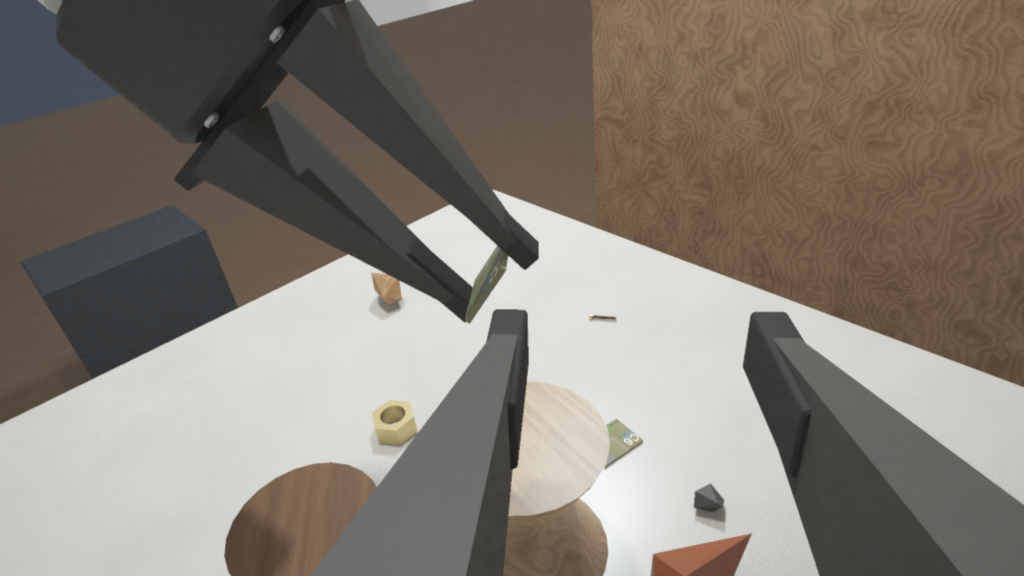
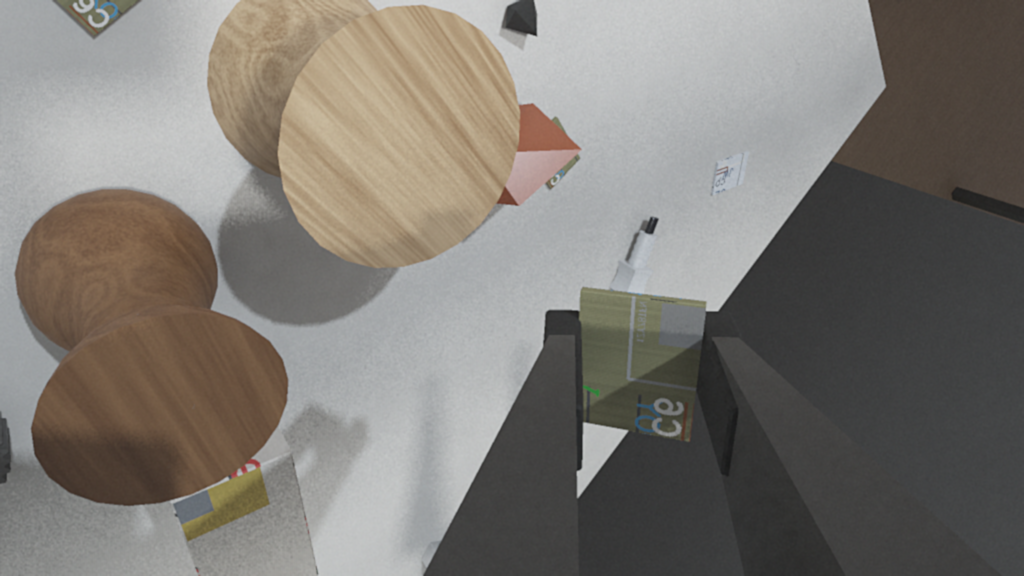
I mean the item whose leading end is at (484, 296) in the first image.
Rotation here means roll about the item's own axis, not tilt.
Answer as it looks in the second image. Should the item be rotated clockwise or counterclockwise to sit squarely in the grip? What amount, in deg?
counterclockwise, 13.5 degrees
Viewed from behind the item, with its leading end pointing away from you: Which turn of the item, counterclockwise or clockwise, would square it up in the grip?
counterclockwise
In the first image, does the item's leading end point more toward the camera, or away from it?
toward
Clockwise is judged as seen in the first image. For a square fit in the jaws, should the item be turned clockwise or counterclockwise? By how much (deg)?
clockwise, 13.5 degrees
